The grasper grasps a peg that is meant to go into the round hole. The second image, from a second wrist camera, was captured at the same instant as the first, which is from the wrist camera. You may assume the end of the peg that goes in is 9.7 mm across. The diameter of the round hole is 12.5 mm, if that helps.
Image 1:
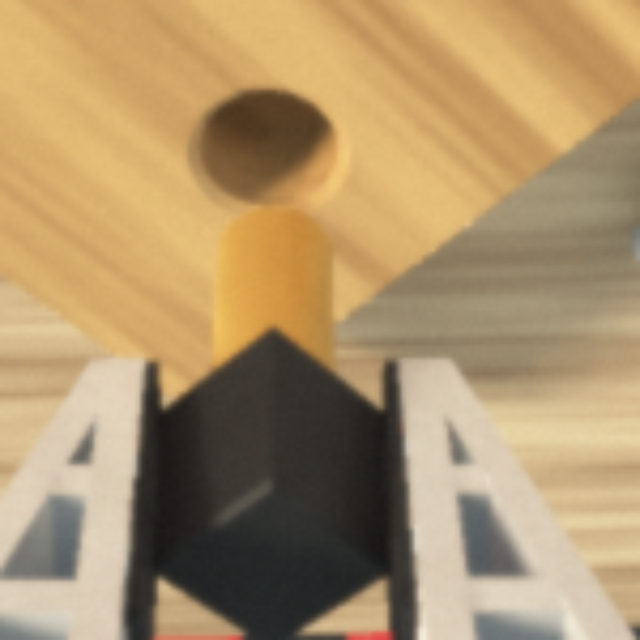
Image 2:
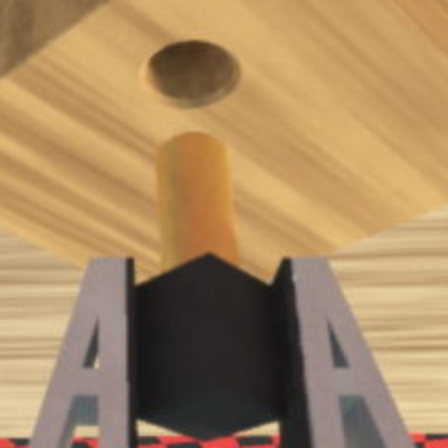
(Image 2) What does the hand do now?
It's lined up and straight, so guide it straight in.
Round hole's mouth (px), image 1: (268,156)
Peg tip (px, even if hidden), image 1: (275,243)
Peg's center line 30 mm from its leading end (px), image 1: (271,495)
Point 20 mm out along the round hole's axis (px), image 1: (269,298)
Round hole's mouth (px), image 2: (189,76)
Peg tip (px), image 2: (190,147)
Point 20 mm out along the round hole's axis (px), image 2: (197,193)
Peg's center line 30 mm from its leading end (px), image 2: (207,355)
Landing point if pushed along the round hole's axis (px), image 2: (186,76)
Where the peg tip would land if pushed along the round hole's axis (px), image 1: (274,156)
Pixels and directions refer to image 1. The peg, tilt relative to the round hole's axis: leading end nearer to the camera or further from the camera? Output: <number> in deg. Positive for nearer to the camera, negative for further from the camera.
-0.1
